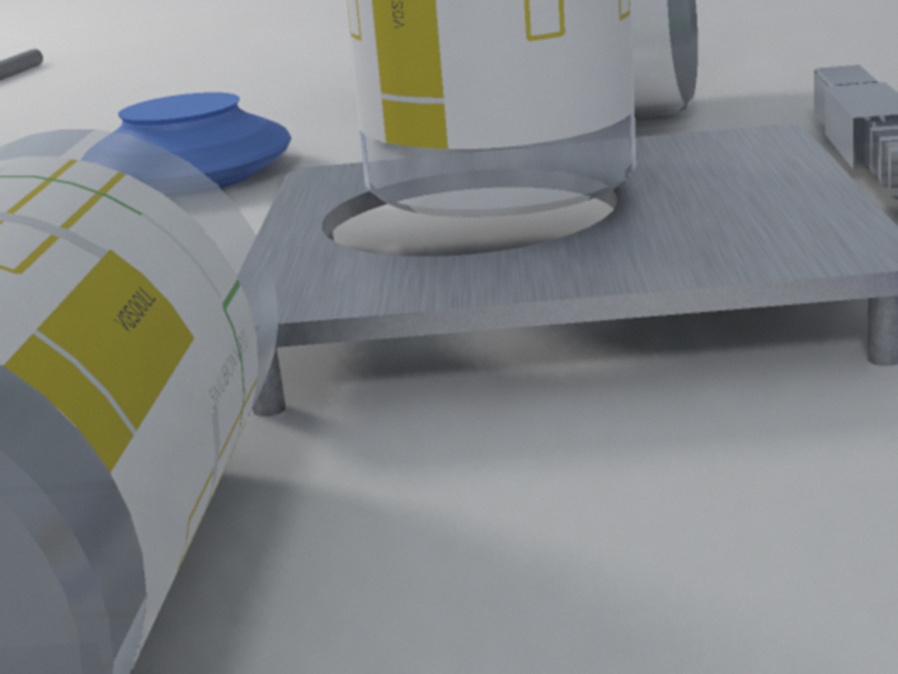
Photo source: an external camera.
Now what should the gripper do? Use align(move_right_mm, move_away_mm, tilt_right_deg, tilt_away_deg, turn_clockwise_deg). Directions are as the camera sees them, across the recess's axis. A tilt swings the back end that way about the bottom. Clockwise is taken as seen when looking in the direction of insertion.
align(-6.1, -9.2, -1, 1, 0)
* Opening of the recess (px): (468, 208)
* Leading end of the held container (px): (500, 179)
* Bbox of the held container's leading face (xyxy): [377, 147, 625, 217]
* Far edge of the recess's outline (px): (466, 171)
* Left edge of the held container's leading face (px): (377, 189)
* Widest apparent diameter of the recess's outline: 296 px
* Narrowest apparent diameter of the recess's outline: 83 px
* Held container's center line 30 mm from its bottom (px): (488, 12)
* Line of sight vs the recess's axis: 73.9°
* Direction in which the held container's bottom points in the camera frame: [0.08, 0.93, 0.37]
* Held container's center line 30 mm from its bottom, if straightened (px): (486, 12)
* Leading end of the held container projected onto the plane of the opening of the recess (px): (501, 191)
